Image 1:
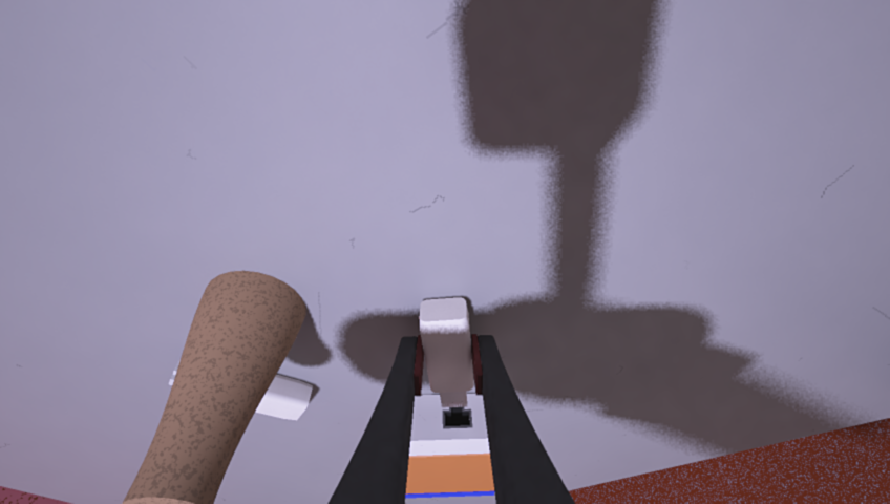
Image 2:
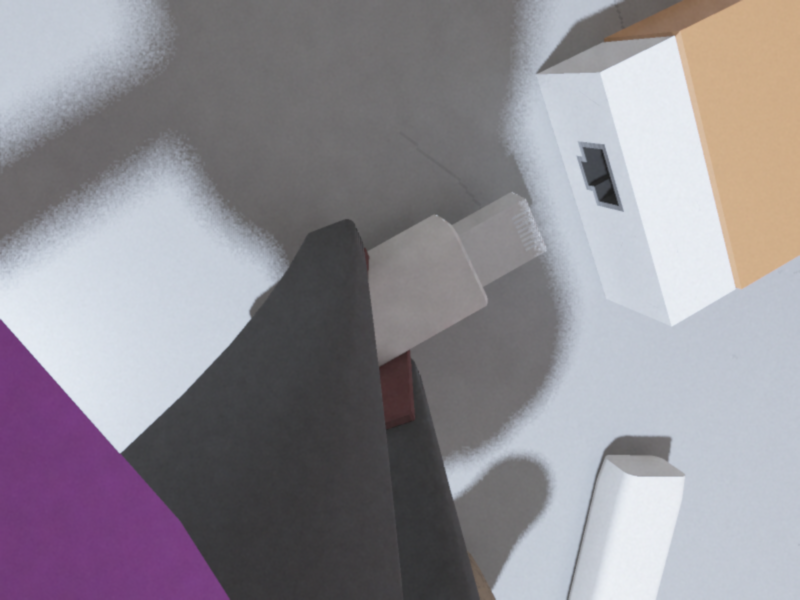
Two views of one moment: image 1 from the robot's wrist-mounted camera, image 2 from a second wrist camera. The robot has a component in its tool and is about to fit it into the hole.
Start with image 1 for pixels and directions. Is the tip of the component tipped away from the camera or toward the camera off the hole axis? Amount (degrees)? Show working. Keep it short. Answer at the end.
Tip at (454, 401)
50 mm back along its center line: (444, 322)
If it were straight, that would be at (454, 333)
The difference has a component of 11.5 px away from the camera
At about 2.15 px/mm, that's 11.5 / 2.15 = 5.3 mm
Its back end leans asin(5.3 / 50) = 6° that way, so its tip points toward the camera
Answer: Toward, 6 degrees
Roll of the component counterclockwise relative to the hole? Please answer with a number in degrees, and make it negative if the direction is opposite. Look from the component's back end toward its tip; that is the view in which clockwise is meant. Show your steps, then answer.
Across its tip, its midline runs from (441, 401) to (467, 400)
Matched to the hole, that would run from (441, 402) to (467, 400)
So it's rolled about 1° clockwise
Answer: -1
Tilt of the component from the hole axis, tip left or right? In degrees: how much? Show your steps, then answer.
Tip at (454, 401)
50 mm back along its center line: (444, 322)
If it were straight, that would be at (454, 333)
The difference has a component of 10.4 px left
At about 2.67 px/mm, that's 10.4 / 2.67 = 3.9 mm
Its back end leans asin(3.9 / 50) = 4° that way, so its tip points right
Answer: Right, 4 degrees
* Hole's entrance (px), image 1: (457, 418)
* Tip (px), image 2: (529, 220)
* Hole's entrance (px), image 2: (600, 176)
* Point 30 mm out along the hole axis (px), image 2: (471, 243)
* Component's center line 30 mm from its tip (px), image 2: (394, 296)
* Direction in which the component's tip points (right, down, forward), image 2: [0.87, -0.49, 0.07]
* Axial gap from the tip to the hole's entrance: 17.3 mm
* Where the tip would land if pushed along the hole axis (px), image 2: (602, 182)
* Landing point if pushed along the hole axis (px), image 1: (454, 419)
